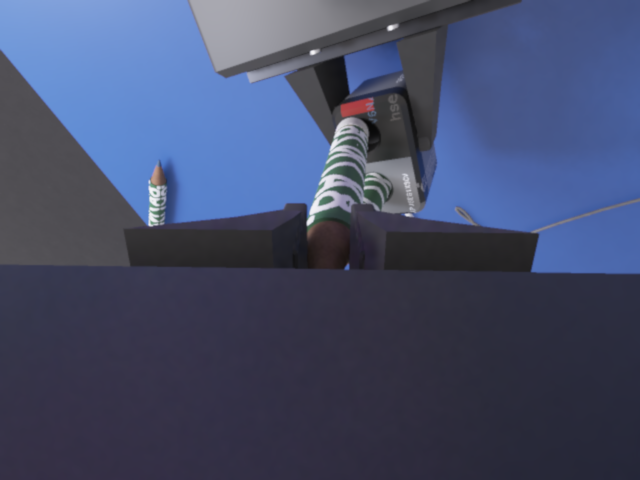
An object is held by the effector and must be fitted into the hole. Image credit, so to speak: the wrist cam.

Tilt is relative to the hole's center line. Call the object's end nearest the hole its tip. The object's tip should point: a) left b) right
b
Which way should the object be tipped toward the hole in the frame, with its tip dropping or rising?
rising
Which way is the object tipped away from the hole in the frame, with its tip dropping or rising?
dropping
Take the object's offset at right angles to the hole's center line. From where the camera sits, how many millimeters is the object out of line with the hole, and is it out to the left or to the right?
3.7 mm, to the left
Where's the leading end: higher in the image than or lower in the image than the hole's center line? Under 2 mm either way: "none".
Higher
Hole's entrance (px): [361, 137]
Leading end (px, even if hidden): [352, 133]
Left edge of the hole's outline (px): [345, 135]
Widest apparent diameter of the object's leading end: 28 px
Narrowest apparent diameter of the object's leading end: 27 px
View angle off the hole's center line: 26°
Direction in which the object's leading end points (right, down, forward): [0.13, -0.53, 0.84]
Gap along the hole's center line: 3.3 mm
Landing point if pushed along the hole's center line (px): [354, 130]
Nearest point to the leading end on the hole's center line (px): [359, 140]
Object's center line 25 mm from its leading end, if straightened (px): [333, 156]
